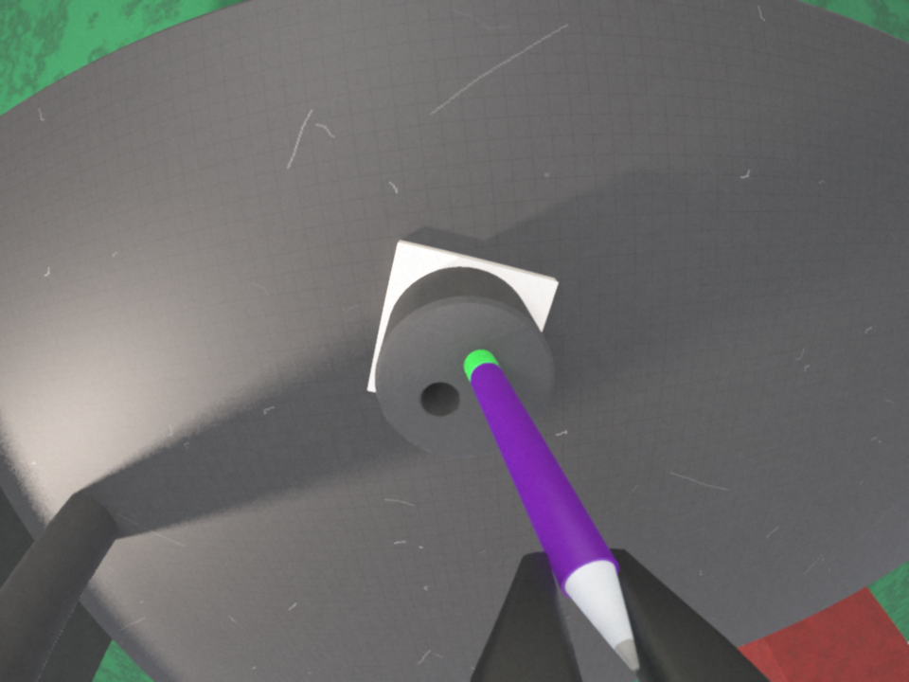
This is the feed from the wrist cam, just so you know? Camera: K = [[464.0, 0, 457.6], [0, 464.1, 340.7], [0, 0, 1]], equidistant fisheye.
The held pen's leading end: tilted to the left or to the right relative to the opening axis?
Left
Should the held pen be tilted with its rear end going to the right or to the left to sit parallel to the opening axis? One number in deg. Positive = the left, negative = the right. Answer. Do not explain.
7
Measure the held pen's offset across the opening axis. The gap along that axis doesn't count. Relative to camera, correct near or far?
Far
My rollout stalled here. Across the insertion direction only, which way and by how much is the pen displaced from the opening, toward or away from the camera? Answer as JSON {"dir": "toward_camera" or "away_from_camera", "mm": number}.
{"dir": "toward_camera", "mm": 13}
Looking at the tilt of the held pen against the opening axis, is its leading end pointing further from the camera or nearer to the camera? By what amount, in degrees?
Further, 1°
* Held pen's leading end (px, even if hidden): [479, 363]
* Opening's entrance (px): [440, 400]
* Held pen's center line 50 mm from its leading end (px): [520, 444]
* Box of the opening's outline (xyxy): [420, 383, 459, 417]
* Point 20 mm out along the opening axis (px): [441, 431]
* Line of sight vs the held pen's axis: 26°
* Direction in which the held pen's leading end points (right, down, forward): [-0.16, -0.35, 0.92]
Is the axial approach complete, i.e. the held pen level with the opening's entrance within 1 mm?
Yes
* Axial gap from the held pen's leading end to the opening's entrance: 0.001 m
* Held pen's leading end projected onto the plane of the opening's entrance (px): [479, 362]
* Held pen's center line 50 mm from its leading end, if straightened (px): [497, 450]
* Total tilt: 7°
